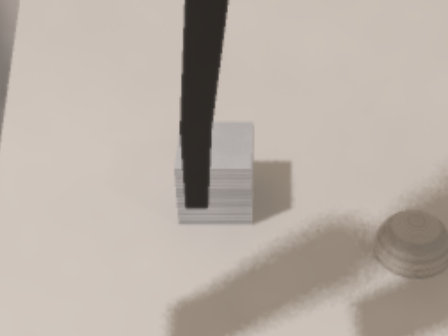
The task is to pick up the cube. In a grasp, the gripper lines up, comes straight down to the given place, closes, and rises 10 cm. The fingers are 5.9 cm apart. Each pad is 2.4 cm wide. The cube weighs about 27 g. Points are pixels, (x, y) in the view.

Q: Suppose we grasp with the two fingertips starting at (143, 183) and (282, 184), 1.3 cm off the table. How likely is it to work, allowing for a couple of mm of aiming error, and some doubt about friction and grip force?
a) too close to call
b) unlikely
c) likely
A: c
